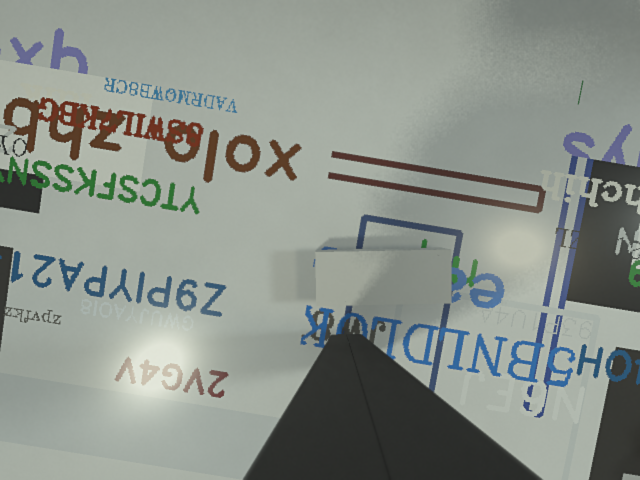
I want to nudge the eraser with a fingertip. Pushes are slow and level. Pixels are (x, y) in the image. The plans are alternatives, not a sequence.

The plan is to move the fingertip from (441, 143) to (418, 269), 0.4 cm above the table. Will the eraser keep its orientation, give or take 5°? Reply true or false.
false

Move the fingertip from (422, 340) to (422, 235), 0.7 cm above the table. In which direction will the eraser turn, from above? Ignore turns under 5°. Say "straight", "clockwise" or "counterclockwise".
counterclockwise

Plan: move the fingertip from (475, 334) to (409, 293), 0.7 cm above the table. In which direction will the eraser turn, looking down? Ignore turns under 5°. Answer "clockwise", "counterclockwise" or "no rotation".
counterclockwise
